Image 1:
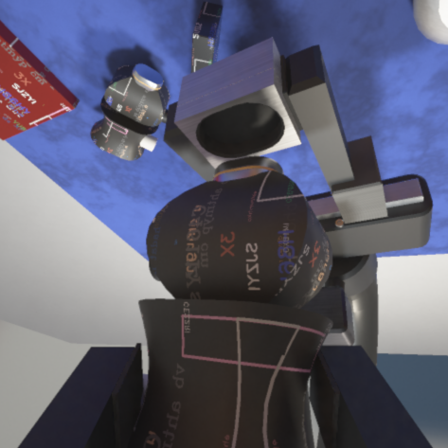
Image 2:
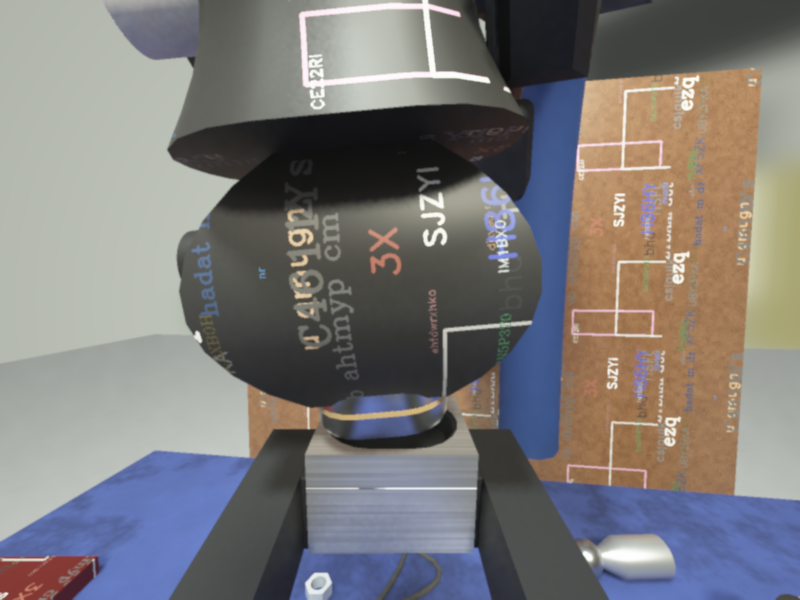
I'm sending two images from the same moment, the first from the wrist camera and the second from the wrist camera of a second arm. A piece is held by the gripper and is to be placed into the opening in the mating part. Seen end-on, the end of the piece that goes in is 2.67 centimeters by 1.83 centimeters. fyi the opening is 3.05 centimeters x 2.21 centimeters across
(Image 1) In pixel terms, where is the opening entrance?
(239, 133)
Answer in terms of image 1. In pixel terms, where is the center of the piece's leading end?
(248, 171)
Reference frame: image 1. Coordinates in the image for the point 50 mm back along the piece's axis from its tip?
(233, 309)
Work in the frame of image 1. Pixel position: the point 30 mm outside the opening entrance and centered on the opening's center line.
(236, 205)
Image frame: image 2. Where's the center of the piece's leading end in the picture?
(384, 413)
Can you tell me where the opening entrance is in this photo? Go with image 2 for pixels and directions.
(392, 420)
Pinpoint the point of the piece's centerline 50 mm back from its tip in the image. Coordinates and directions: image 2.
(358, 166)
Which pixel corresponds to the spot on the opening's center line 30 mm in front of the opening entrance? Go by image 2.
(393, 303)
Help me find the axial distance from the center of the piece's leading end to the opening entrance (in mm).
8 mm
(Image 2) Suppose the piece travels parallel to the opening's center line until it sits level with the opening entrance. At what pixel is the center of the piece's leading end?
(384, 448)
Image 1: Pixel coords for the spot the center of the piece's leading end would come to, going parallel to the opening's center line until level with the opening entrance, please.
(249, 154)
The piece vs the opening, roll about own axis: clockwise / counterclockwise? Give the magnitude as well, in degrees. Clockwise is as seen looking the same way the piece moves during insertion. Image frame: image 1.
0°
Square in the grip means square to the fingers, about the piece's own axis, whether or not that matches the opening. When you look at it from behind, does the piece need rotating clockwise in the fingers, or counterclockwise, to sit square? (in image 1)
clockwise
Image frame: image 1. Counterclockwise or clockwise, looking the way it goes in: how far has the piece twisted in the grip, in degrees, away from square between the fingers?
counterclockwise, 28 degrees
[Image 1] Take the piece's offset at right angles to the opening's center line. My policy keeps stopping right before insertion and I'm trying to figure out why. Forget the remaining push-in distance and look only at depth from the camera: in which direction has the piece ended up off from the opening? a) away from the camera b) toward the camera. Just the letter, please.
a
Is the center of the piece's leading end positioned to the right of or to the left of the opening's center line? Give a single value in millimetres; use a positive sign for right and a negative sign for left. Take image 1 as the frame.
4
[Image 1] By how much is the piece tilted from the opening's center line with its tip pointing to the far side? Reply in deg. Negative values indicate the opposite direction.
-4
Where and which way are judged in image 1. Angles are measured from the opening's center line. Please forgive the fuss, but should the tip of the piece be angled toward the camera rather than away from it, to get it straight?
No
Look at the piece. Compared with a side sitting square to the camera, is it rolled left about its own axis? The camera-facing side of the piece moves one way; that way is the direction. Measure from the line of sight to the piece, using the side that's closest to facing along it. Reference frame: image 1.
yes
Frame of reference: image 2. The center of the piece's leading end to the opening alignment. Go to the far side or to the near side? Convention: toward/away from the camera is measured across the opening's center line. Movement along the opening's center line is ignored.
far side
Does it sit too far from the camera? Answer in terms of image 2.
No.
